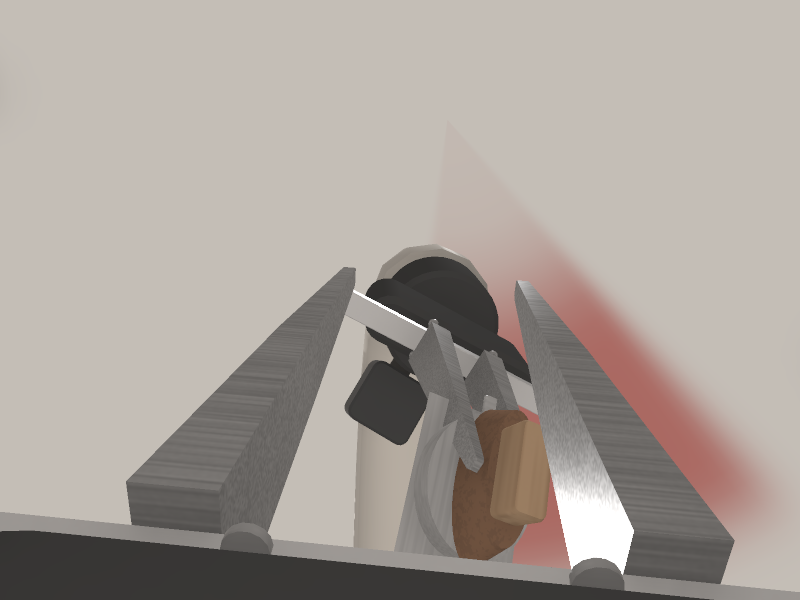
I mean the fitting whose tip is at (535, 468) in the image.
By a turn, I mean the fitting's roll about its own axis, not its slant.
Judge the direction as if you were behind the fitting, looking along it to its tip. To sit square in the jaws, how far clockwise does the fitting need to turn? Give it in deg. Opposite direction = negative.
-5
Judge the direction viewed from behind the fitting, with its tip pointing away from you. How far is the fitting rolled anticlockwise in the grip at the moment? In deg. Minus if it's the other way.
-5
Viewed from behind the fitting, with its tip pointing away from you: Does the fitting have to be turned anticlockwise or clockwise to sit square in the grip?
Anticlockwise
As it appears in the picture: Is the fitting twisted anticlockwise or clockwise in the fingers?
Anticlockwise
